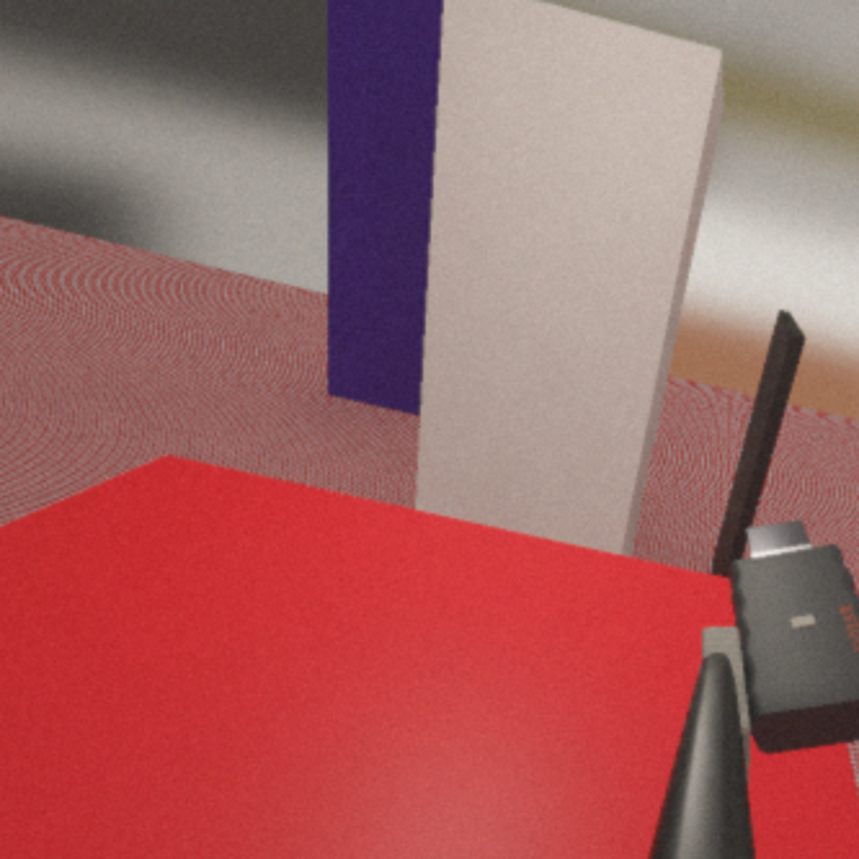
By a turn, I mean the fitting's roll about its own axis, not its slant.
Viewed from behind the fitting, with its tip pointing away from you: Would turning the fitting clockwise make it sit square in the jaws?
Yes

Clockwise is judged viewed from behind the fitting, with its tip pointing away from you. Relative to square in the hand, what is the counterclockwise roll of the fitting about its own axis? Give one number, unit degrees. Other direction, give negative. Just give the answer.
9
